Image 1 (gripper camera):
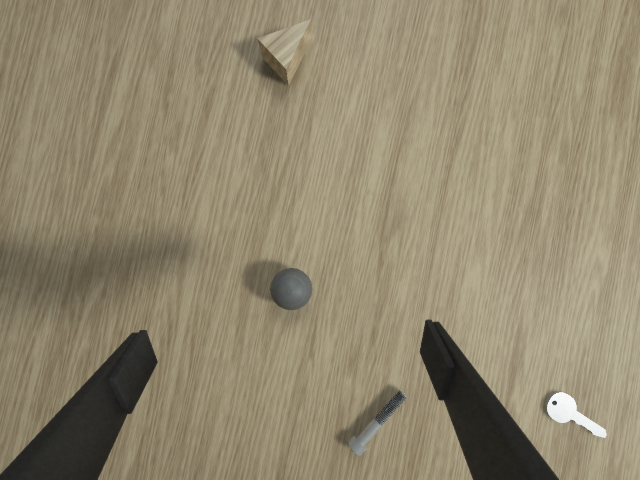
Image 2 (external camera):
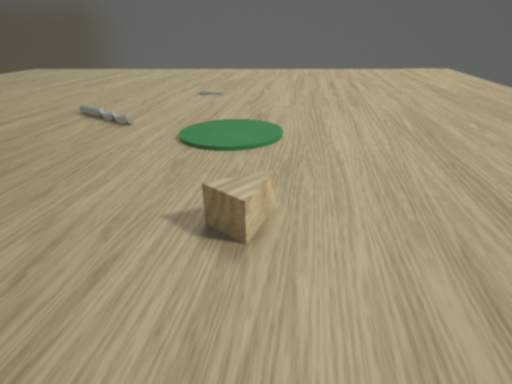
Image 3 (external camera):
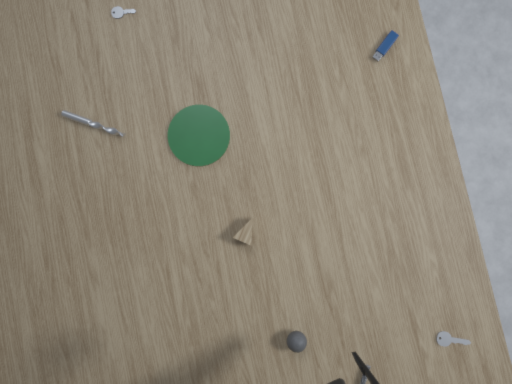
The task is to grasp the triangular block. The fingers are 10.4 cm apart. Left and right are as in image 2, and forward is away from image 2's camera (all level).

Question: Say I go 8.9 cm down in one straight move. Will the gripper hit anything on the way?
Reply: No
